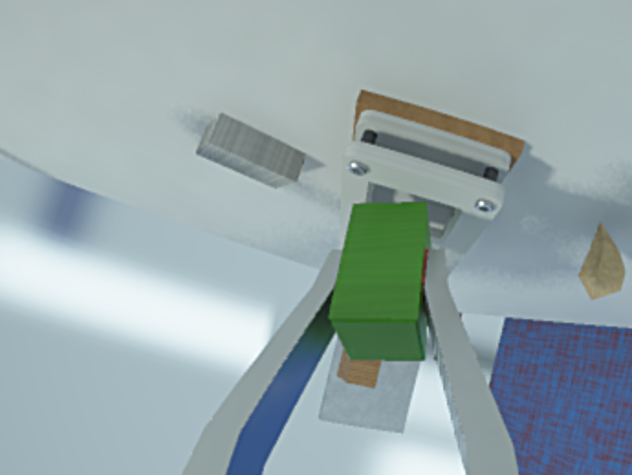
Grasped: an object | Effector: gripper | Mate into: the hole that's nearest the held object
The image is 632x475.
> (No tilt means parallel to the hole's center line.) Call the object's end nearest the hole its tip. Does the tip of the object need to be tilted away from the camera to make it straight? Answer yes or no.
no

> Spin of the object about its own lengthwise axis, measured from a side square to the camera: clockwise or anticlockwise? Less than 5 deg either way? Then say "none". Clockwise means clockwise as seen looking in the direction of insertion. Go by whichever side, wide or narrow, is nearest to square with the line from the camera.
anticlockwise

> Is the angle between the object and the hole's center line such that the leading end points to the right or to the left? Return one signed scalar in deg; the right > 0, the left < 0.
-6

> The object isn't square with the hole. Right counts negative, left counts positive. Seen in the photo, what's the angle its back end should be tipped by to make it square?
6°

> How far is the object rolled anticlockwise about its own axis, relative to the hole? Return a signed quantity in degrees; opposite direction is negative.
17

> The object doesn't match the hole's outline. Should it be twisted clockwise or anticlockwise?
clockwise

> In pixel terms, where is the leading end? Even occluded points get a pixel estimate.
(394, 226)

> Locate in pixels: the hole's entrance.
(408, 216)

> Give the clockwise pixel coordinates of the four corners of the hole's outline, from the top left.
(372, 184), (458, 210), (439, 242), (366, 221)

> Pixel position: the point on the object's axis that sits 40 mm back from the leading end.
(382, 318)

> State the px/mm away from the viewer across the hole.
1.2

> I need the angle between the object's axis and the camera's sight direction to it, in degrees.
48 deg

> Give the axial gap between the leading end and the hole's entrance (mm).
5.8 mm

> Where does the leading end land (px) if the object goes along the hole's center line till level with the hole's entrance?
(398, 212)
